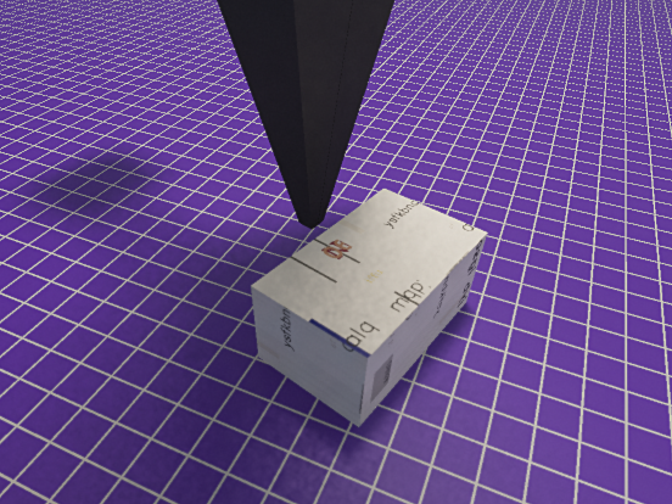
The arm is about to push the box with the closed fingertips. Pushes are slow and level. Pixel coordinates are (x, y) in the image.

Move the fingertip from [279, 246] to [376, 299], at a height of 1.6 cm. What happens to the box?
It slides along with almost no turn.
